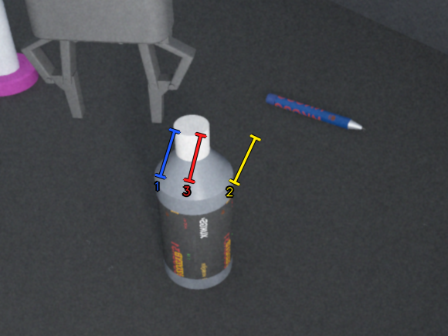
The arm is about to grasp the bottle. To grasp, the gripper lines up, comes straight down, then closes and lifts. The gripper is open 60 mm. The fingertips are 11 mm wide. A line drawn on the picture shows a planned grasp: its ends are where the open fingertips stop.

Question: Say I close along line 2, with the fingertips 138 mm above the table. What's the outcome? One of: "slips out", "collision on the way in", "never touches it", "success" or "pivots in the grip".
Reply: never touches it
